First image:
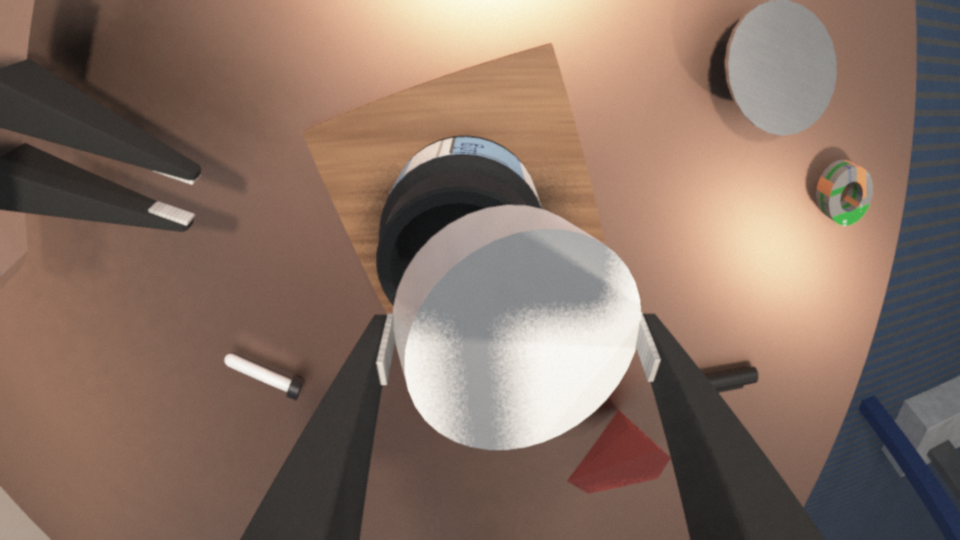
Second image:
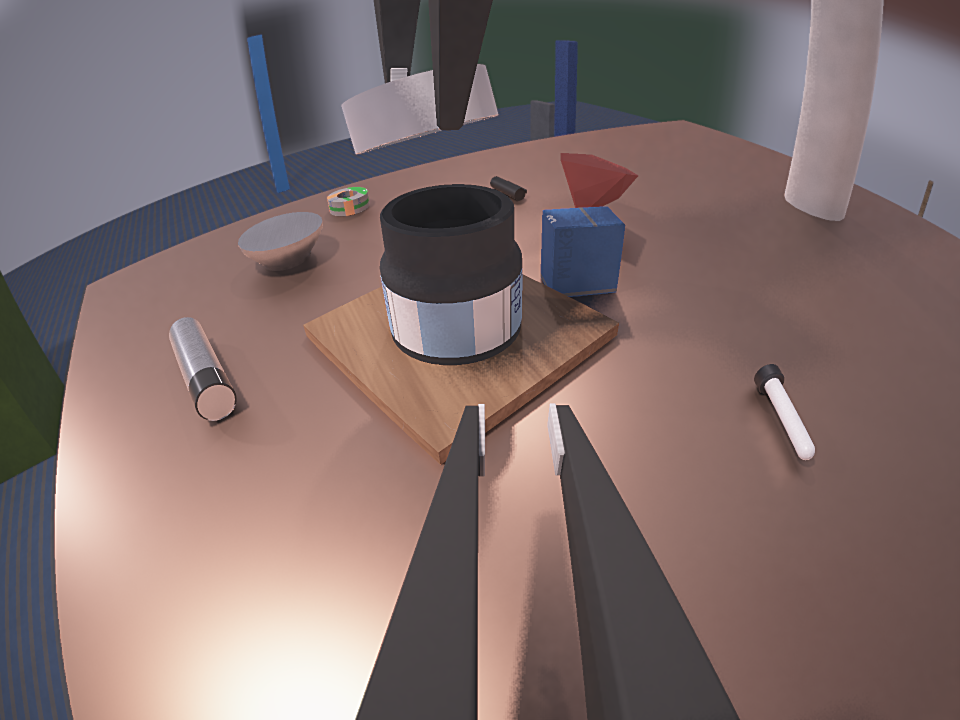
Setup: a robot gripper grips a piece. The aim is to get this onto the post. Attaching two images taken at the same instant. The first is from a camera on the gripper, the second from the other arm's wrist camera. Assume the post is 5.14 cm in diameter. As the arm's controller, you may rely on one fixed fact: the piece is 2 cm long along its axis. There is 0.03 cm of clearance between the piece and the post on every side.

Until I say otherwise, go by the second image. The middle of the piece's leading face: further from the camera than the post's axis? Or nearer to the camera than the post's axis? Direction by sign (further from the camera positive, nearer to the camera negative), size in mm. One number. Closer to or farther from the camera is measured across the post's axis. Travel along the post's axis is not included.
11
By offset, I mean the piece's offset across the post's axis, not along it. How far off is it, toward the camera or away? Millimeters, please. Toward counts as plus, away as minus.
-11 mm
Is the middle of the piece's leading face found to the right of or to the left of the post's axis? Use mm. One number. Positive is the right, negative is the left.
-5
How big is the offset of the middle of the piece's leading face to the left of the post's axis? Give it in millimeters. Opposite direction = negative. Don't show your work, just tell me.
5
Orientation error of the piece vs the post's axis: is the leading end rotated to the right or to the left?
Right
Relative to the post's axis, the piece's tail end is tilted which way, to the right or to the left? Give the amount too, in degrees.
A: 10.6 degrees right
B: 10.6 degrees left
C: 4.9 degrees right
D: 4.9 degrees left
B
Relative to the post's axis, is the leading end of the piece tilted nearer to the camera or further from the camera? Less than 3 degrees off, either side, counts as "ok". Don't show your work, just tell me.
Nearer
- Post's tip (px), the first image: (459, 269)
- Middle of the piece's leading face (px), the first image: (503, 313)
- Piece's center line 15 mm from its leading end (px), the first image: (525, 342)
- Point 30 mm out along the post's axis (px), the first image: (455, 326)
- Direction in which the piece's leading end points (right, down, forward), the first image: [-0.28, -0.36, 0.89]
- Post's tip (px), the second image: (446, 205)
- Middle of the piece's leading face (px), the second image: (426, 133)
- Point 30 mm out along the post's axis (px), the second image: (440, 129)
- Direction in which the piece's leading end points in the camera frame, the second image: [0.24, 0.86, 0.45]
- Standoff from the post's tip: 27 mm
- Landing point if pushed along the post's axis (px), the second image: (432, 196)
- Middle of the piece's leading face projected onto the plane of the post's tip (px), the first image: (499, 264)
